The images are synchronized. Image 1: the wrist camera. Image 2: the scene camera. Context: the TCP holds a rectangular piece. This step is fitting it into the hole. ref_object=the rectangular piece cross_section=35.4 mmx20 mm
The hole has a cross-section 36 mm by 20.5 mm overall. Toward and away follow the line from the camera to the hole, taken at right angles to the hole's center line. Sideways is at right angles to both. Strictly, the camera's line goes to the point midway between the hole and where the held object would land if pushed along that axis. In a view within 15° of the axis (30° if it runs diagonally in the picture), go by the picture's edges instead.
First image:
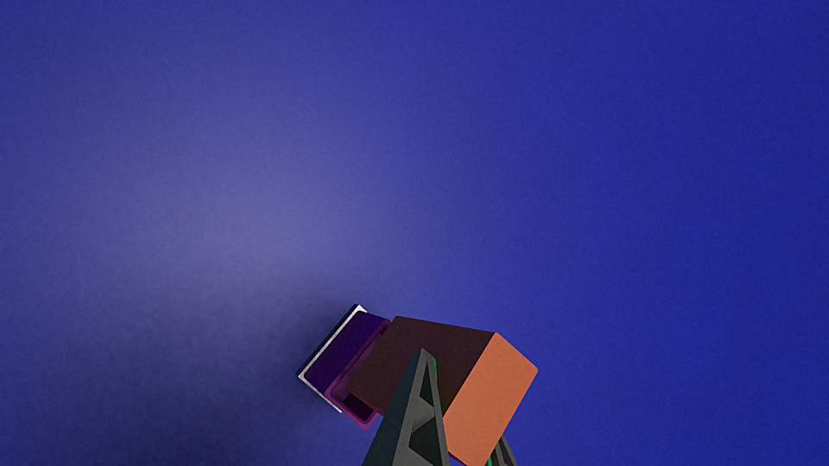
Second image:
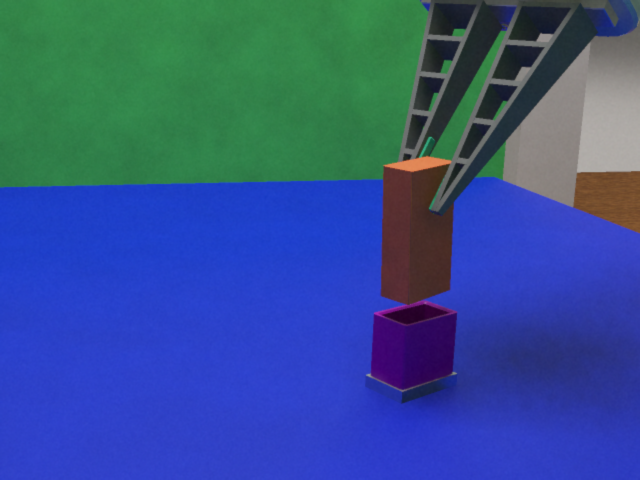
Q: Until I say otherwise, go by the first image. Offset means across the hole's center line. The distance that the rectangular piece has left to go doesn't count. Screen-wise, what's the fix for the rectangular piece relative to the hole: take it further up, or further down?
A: Take it further down on the screen.

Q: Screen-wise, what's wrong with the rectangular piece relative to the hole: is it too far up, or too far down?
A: It's too far up on the screen.

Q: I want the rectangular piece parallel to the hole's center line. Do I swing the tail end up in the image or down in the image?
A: down

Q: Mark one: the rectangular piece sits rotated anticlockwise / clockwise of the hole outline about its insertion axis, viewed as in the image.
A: anticlockwise

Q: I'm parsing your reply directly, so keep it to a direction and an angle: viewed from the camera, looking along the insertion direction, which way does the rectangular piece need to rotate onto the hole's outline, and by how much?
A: clockwise 4°
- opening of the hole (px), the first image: (376, 373)
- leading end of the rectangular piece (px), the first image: (389, 364)
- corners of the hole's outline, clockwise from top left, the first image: (386, 325), (418, 355), (365, 423), (331, 393)
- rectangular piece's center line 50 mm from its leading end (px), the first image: (451, 388)
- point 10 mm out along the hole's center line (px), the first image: (384, 379)
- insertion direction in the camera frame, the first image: [-0.42, 0.02, 0.91]
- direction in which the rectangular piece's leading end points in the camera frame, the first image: [-0.44, 0.06, 0.89]
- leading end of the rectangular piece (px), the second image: (415, 292)
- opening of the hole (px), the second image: (415, 312)
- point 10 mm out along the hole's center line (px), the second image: (417, 295)
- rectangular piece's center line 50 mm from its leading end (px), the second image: (418, 202)
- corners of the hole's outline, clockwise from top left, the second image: (379, 313), (424, 302), (452, 311), (406, 323)
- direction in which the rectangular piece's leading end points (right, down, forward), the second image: [0.00, 0.96, 0.28]
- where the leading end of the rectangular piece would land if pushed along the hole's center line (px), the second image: (414, 316)
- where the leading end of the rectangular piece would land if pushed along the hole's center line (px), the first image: (378, 358)

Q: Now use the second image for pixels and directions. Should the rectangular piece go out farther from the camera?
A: Yes

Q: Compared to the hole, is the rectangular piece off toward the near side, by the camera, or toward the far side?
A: Toward the near side, 6.3 mm.
